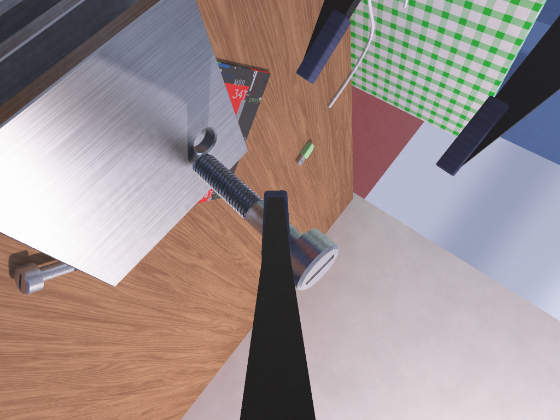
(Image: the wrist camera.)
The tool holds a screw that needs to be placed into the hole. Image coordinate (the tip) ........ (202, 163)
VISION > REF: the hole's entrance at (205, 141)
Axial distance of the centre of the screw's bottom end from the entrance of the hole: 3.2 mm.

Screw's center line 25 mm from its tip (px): (242, 199)
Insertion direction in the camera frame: [-0.76, -0.54, 0.37]
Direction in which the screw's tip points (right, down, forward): [-0.68, -0.59, 0.43]
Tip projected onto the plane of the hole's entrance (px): (197, 159)
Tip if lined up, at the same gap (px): (211, 145)
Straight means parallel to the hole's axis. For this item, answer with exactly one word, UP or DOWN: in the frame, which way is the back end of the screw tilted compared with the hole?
DOWN
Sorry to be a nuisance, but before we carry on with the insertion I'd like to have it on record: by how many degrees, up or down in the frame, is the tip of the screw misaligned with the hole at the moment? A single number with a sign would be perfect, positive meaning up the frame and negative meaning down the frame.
+5°
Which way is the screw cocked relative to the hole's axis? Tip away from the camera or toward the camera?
Away
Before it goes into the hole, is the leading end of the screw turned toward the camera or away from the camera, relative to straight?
away
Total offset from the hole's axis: 7.9 mm
